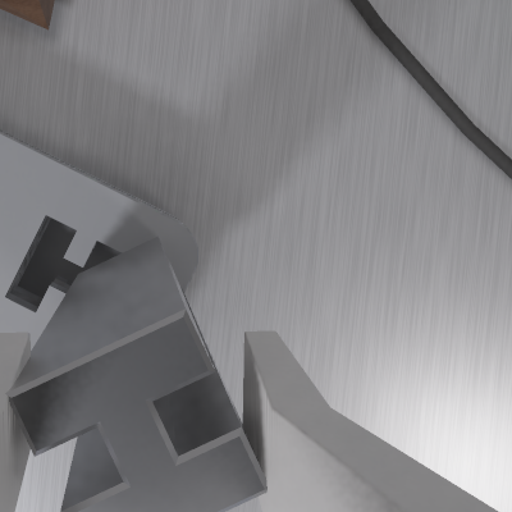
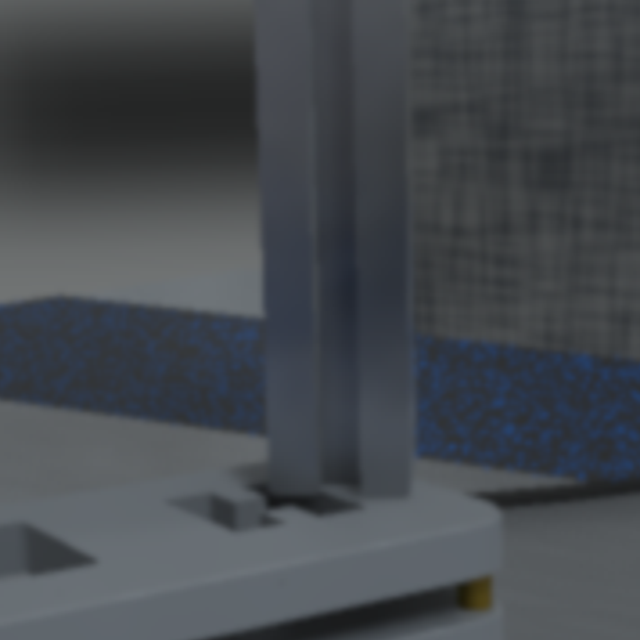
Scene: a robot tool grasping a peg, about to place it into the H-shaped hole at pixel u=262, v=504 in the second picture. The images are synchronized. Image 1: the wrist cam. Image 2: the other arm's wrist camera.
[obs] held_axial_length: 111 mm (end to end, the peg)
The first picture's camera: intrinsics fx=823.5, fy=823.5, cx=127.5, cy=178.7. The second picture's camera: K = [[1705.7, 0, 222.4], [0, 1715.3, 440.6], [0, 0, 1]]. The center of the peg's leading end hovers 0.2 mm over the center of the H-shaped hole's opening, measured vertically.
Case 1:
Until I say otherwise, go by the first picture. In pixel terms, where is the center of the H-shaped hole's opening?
x=66, y=276

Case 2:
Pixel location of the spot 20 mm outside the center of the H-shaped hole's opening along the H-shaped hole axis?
x=58, y=287

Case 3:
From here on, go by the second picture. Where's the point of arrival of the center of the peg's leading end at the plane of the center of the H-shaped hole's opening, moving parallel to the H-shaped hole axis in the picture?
x=344, y=482

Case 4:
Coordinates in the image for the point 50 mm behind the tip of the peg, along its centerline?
x=338, y=149

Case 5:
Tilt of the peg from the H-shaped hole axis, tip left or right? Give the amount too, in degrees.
0 degrees

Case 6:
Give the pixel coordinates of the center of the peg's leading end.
x=344, y=481

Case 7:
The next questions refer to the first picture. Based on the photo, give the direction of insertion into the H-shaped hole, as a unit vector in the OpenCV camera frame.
[0.01, 0.00, 1.00]

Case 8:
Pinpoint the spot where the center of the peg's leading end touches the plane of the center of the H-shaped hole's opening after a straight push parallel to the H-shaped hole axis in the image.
x=136, y=294

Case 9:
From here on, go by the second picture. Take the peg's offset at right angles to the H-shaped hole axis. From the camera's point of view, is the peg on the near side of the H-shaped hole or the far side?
The far side.

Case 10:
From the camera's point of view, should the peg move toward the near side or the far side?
Toward the near side.

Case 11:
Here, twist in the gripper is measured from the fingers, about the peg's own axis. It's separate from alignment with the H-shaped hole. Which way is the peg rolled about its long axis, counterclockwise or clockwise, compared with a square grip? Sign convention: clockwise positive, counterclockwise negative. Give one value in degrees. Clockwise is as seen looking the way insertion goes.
-25

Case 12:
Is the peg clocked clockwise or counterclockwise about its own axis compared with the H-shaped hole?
Clockwise

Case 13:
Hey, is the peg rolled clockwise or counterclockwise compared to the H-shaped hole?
Clockwise

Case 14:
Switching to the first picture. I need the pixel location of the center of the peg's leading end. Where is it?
x=136, y=294

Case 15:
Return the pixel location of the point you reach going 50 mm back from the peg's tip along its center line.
x=137, y=333

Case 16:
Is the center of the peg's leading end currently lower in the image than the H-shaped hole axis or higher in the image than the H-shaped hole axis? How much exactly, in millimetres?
Lower, 4.2 mm

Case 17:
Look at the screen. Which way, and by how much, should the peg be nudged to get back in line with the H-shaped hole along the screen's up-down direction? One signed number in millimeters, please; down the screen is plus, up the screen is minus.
-4.2 mm
